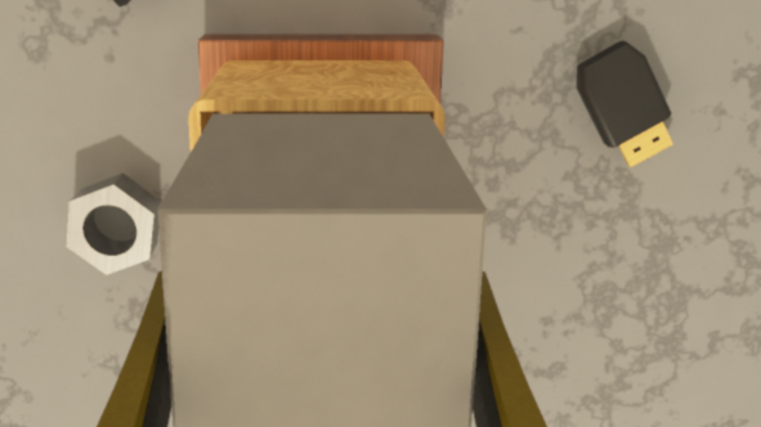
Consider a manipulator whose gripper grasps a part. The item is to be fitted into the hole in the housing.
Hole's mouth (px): [317, 222]
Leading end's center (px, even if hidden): [321, 216]
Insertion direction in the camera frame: [0.00, -0.35, 0.94]
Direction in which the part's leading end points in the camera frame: [0.00, -0.35, 0.94]
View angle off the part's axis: 18°
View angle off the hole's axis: 19°
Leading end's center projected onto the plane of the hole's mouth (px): [321, 214]
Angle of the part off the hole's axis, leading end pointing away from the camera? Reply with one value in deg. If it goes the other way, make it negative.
0
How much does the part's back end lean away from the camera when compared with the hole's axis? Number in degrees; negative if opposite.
0
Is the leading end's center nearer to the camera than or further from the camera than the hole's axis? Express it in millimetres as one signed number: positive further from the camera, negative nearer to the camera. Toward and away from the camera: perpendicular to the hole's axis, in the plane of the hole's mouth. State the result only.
-1.8
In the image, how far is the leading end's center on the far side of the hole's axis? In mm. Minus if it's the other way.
-1.8
